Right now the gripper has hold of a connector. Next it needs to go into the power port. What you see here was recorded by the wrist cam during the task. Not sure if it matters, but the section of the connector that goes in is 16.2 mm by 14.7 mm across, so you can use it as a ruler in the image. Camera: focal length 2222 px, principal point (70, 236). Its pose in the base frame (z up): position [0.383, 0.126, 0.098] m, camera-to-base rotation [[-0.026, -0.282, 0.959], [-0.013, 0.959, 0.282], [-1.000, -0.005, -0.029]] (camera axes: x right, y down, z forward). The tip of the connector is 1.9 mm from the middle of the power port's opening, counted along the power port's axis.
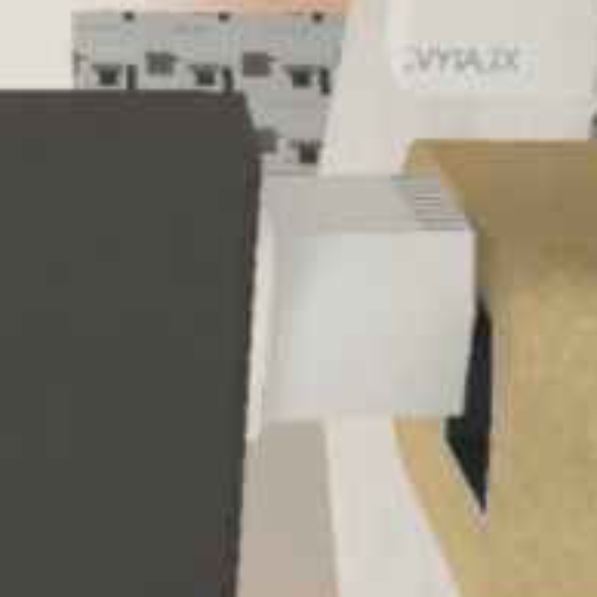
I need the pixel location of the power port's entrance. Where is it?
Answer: (470, 386)
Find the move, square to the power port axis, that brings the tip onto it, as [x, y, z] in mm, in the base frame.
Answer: [-3.2, 7.5, 0.0]
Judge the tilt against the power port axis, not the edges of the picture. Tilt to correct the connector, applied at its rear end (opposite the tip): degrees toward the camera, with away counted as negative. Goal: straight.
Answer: -6°
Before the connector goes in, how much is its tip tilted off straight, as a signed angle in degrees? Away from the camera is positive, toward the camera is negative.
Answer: +6°
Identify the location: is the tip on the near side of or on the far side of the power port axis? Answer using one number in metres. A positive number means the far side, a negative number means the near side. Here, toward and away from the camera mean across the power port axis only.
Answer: 0.001
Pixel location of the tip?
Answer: (444, 285)
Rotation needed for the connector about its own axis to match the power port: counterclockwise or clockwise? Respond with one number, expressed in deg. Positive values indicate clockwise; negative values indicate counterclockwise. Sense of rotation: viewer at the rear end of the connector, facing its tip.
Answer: -9
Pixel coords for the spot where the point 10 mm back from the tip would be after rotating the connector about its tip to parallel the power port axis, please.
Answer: (320, 284)
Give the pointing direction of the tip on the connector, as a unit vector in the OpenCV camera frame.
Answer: [0.99, -0.02, 0.13]
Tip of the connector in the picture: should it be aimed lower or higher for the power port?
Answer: lower
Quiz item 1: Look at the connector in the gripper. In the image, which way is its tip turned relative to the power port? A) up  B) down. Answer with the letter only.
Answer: A
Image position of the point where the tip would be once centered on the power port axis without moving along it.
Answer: (446, 386)
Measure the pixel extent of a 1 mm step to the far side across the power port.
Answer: 2.6
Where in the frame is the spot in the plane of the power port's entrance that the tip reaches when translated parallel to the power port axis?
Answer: (468, 285)
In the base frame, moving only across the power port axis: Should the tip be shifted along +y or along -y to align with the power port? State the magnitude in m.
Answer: 0.007 m +y
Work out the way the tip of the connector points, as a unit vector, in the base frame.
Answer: [0.11, 0.00, -0.99]
